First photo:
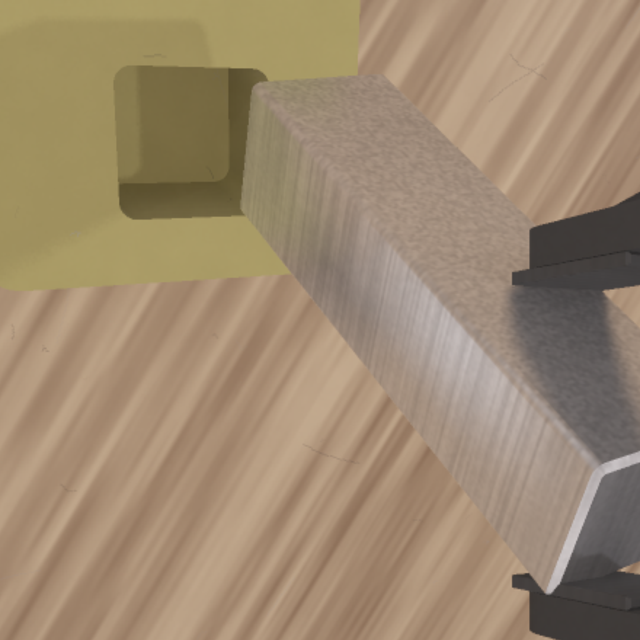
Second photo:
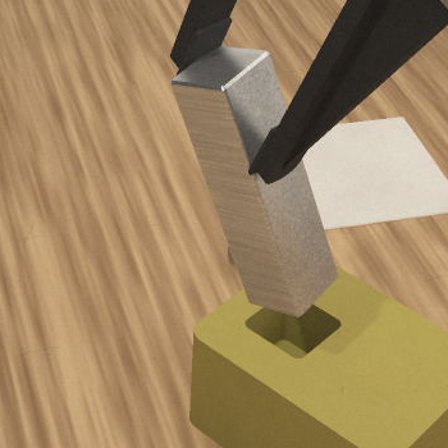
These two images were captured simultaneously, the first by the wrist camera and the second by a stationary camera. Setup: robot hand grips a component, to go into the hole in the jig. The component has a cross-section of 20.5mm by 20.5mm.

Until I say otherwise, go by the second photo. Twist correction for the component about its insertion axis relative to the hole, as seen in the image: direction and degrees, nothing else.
clockwise 2°
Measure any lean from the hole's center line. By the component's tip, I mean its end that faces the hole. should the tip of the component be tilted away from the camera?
yes
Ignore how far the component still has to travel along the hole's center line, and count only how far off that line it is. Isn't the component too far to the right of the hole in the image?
No
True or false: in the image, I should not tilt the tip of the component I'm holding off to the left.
False
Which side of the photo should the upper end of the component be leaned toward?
The right.
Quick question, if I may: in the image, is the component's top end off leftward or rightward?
It is off 20° leftward.
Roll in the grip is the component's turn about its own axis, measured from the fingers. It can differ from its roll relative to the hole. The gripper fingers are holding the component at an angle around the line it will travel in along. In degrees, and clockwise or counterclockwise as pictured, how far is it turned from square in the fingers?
18 degrees, counterclockwise
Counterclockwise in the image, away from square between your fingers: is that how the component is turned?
Yes
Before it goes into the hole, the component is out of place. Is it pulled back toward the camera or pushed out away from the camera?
Pulled back
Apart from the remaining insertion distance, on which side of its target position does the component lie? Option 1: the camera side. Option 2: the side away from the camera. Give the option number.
1
